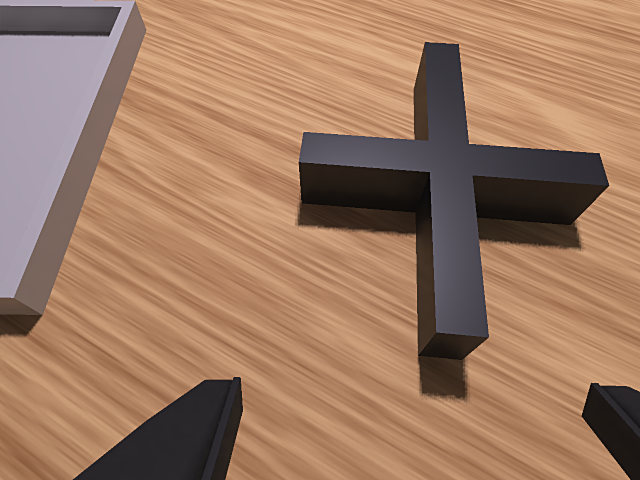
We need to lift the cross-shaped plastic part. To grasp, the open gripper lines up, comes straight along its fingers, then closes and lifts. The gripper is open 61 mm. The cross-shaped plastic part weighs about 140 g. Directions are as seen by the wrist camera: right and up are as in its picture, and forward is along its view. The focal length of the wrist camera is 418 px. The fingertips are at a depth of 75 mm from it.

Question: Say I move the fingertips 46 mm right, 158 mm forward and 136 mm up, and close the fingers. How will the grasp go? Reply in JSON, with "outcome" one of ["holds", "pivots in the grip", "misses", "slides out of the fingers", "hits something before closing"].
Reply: {"outcome": "holds"}

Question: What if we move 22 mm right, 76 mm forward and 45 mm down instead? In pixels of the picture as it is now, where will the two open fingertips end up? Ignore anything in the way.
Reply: [343, 440] and [512, 442]

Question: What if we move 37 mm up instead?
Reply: [242, 185] and [585, 189]
